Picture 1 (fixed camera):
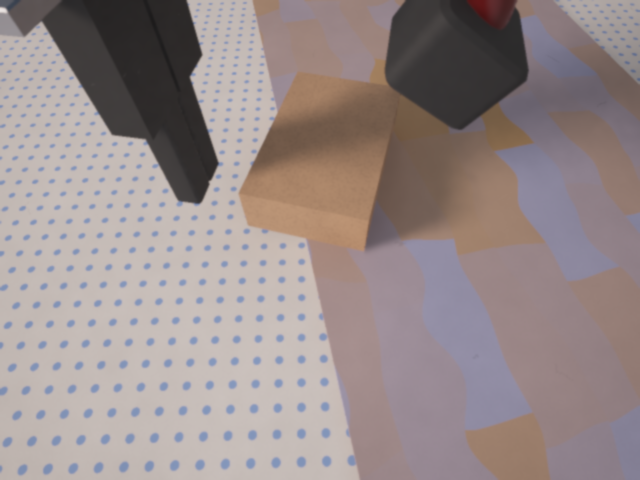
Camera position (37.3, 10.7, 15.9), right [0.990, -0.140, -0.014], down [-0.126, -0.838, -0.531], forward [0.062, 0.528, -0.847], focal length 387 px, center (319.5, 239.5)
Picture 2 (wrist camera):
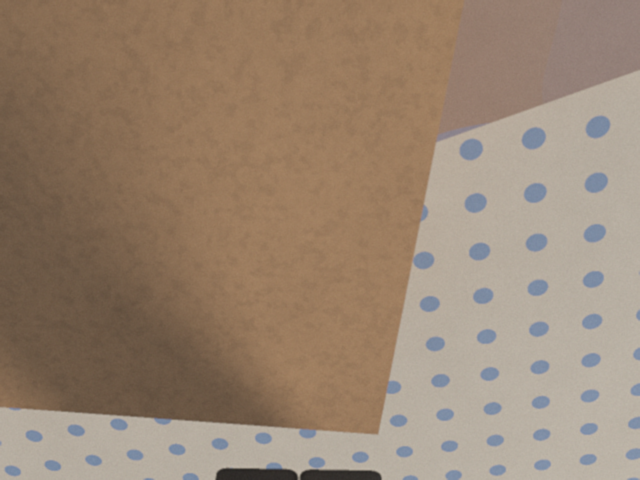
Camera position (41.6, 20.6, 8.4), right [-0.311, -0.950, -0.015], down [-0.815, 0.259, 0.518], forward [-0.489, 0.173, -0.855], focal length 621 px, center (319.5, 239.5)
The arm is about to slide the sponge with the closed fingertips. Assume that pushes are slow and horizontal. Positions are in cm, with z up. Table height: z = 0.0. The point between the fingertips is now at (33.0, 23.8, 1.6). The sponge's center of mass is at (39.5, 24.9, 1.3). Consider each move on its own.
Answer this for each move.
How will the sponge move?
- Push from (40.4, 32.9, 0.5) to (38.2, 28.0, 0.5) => It slides, and turns counterclockwise by about 20° (seen from above).
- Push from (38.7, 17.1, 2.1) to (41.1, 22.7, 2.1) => It slides, and turns counterclockwise by about 20° (seen from above).
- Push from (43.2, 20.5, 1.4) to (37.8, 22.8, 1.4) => It slides, and turns clockwise by about 35° (seen from above).
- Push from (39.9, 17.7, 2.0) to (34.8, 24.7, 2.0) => It slides, and turns clockwise by about 25° (seen from above).
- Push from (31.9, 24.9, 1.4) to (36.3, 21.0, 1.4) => It slides, and turns counterclockwise by about 20° (seen from above).
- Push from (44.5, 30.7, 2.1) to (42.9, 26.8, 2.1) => It slides, and turns clockwise by about 15° (seen from above).
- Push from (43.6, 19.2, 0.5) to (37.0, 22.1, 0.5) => It slides, and turns clockwise by about 40° (seen from above).
